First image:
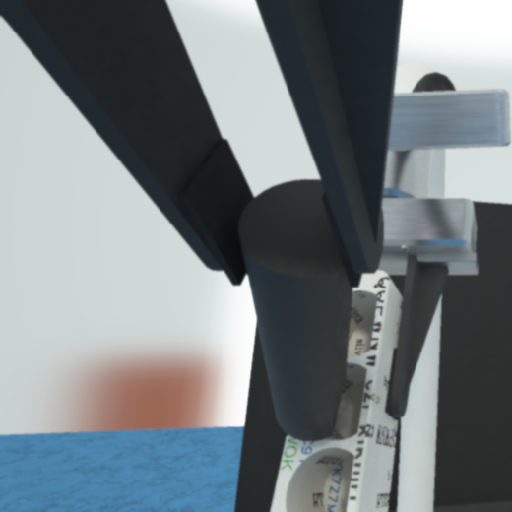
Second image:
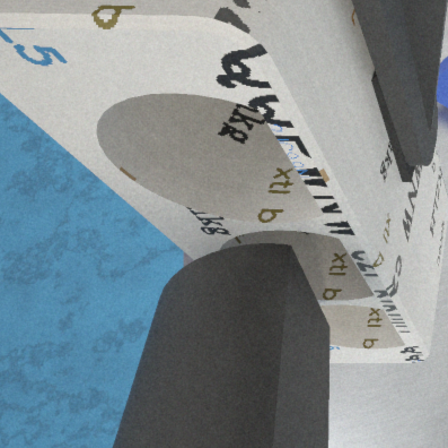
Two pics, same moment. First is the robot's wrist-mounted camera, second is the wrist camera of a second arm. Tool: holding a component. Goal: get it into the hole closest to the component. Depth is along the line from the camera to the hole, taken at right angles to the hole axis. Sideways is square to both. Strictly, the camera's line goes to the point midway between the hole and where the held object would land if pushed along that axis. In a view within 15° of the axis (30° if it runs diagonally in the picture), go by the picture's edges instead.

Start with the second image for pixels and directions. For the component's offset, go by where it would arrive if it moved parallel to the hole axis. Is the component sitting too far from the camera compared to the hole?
Yes
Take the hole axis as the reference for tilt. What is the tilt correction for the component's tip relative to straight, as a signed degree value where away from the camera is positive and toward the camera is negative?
-20°
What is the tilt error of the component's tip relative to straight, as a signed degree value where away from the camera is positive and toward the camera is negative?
+20°
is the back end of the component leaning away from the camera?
no
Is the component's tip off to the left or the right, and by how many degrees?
The left, 10°
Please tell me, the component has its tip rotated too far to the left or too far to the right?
Too far to the left.
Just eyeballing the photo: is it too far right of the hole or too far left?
It's too far left.
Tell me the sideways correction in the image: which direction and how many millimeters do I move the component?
Right, 6.6 mm
